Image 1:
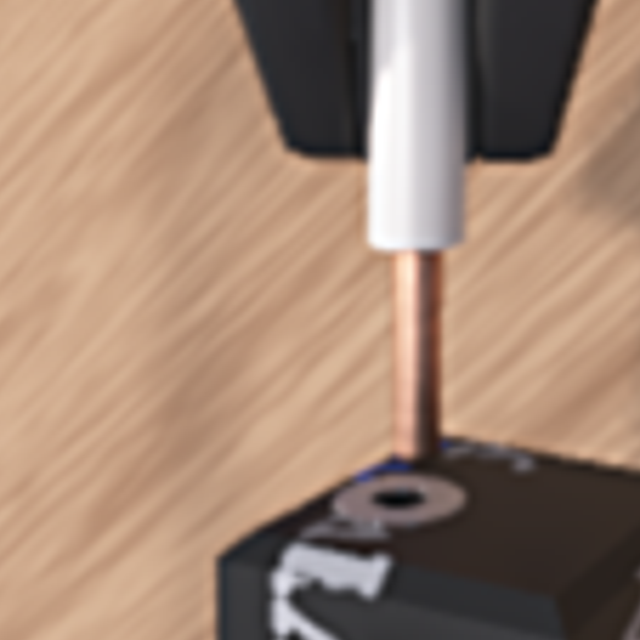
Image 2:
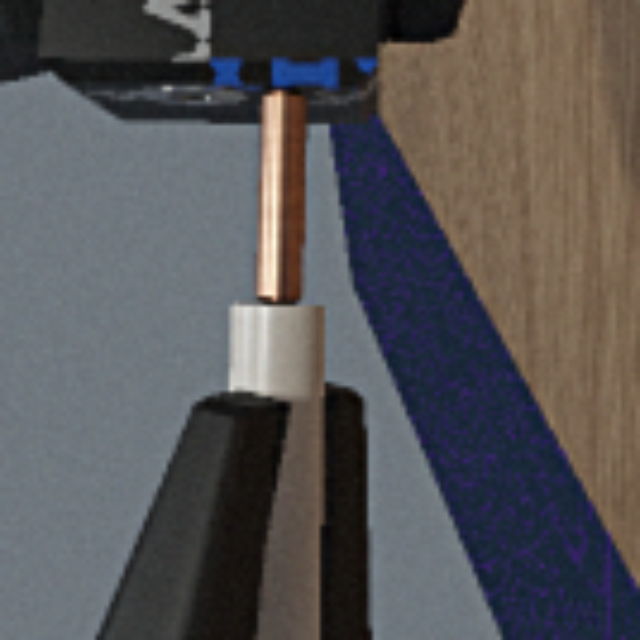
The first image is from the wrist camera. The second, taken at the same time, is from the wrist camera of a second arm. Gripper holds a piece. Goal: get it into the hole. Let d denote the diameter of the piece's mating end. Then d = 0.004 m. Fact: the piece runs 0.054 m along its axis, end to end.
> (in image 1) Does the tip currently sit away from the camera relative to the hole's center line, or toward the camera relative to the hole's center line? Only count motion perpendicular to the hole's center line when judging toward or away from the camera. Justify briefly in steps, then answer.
Image 1: tip at (417, 455), hole at (399, 499)
Image 2: tip at (285, 91), hole at (192, 95)
Let g be the gap along the axis, d the offset away from image 1's camera, and s the offset to the right in image 1
s ≈ 1.4 mm
In image 1 it looks 3.4 mm out along the axis: 0.94 g + 0.35 d = 3.4
In image 2 it looks 7.9 mm across the axis (right is positive): 0.75 d + 0.66 s = 7.9
Solving: g = 0.2 mm, d = 9.3 mm
Final answer: Away

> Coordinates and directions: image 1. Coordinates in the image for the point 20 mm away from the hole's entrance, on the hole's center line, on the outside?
(401, 240)

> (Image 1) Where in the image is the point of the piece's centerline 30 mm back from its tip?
(420, 94)

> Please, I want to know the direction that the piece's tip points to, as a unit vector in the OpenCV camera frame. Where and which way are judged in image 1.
[-0.02, 0.99, 0.11]

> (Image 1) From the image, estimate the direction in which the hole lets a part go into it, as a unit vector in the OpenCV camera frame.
[-0.02, 0.99, 0.11]

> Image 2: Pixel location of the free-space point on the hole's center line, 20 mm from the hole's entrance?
(181, 325)

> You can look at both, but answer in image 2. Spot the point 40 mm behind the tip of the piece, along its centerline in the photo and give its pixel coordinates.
(271, 592)

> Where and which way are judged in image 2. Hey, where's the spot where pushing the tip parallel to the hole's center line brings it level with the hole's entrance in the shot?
(285, 89)

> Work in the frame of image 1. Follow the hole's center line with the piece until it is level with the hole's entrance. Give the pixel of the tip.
(417, 457)
